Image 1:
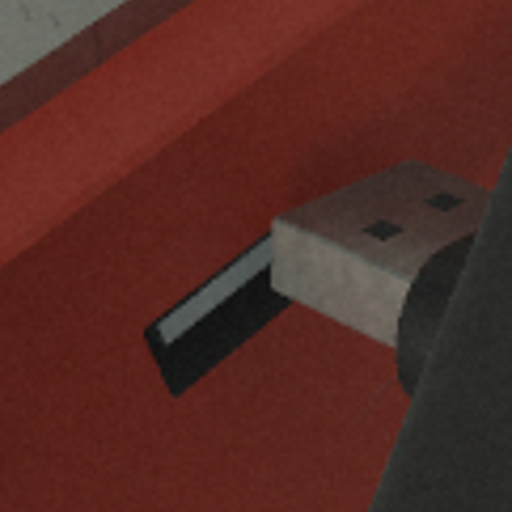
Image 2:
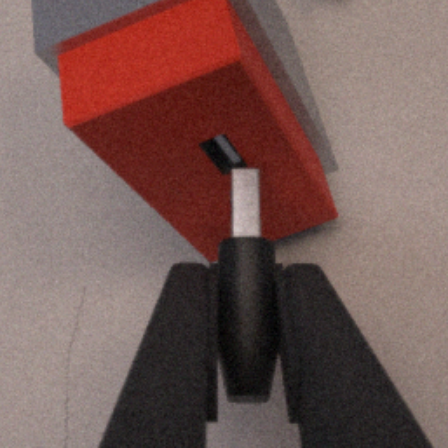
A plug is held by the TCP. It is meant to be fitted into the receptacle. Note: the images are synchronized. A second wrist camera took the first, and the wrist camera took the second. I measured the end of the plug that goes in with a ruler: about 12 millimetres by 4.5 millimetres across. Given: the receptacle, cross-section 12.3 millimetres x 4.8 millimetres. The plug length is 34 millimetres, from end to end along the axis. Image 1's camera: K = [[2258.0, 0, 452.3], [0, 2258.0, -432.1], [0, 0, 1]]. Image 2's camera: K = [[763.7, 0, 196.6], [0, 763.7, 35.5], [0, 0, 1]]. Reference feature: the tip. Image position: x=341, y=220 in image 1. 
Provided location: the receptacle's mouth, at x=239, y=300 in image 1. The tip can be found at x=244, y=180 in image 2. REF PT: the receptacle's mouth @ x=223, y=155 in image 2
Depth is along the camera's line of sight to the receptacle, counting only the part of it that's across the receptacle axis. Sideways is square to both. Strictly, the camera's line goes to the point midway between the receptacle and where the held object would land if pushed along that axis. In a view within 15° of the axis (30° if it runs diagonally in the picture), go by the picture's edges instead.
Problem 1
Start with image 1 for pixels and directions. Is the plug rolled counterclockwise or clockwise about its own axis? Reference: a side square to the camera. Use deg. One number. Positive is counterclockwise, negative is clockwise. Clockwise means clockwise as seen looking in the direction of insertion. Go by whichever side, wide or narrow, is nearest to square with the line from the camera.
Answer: 33
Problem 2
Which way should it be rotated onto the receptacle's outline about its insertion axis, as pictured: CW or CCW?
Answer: CCW
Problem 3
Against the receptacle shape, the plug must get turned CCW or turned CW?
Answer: CCW
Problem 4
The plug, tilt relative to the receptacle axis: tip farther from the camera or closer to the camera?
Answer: closer
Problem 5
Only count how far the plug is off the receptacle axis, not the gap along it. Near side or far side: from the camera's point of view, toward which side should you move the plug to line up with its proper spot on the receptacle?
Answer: Near side
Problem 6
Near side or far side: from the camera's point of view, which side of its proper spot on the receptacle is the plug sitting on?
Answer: Far side
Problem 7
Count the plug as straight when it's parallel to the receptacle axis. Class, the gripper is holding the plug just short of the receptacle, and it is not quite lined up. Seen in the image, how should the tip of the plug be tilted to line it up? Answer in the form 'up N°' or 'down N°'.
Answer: down 5°
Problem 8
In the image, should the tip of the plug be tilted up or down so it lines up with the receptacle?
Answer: down
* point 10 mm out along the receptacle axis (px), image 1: x=339, y=338
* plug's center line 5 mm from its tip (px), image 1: x=404, y=248
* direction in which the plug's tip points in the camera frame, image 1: [-0.75, -0.14, 0.65]
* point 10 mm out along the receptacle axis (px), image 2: x=236, y=208
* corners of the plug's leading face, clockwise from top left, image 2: x=231, y=167, x=258, y=167, x=255, y=191, x=230, y=191
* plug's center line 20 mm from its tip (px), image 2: x=246, y=300
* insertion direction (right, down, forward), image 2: [-0.18, -0.74, 0.65]
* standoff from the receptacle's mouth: 2 mm
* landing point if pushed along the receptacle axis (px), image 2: x=242, y=172
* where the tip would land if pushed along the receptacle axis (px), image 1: x=327, y=216
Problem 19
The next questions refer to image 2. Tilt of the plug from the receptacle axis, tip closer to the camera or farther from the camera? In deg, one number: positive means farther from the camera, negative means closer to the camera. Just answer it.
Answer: -9
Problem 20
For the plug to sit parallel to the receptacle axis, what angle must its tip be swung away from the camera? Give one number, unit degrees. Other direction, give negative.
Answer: 9
